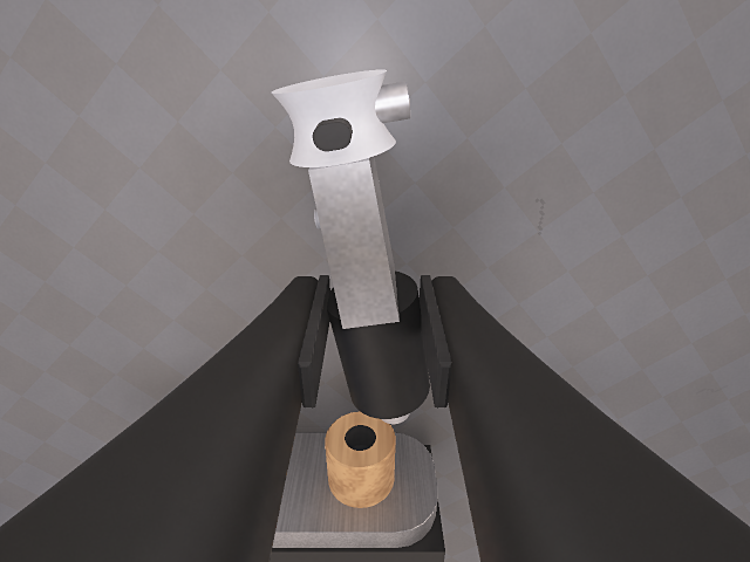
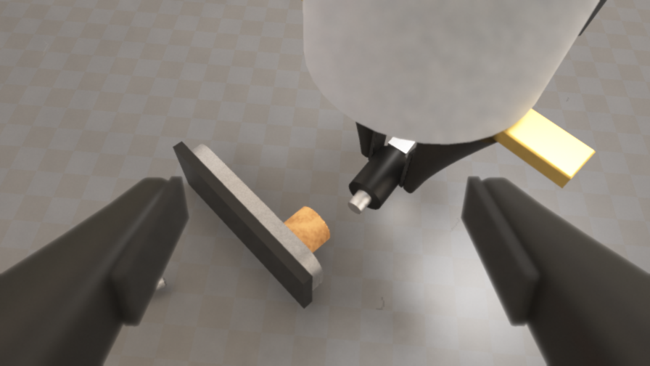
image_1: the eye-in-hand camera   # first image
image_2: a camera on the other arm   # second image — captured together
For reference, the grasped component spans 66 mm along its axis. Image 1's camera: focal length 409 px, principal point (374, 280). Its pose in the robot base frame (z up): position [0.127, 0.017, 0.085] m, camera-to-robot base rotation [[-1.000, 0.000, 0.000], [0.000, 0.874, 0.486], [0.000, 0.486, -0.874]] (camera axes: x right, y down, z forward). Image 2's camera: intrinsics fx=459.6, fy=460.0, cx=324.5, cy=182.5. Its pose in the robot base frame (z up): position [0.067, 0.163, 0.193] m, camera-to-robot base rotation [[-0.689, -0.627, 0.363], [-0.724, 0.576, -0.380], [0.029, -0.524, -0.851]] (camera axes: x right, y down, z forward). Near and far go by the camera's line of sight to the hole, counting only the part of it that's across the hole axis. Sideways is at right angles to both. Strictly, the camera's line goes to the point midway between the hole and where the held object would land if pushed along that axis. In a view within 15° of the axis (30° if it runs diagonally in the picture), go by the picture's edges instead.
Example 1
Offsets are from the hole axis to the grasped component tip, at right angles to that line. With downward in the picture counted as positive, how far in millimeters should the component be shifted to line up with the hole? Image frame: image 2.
-6 mm
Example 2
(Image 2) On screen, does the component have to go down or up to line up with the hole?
Up
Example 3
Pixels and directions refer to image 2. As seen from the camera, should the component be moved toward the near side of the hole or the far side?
far
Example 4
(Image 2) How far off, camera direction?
7 mm too close to the camera.
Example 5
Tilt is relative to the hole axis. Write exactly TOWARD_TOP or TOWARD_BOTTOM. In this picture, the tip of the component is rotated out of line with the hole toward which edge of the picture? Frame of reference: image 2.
TOWARD_BOTTOM
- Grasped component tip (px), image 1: (394, 411)
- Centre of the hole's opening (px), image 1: (360, 437)
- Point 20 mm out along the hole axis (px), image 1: (358, 376)
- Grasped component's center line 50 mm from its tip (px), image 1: (351, 195)
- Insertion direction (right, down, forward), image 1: [0.00, 0.87, 0.49]
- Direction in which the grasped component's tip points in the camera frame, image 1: [0.16, 0.84, 0.51]
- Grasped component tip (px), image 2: (354, 208)
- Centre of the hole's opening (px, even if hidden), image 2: (316, 222)
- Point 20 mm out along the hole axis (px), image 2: (349, 195)
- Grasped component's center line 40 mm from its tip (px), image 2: (404, 146)
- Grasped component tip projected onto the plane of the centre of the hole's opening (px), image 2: (329, 229)
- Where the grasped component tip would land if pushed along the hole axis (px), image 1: (393, 455)
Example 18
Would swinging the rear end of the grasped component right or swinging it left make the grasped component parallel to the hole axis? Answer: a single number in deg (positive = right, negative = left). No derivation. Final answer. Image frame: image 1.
9
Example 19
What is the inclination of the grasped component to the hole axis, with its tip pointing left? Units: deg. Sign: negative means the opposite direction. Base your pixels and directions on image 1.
-9
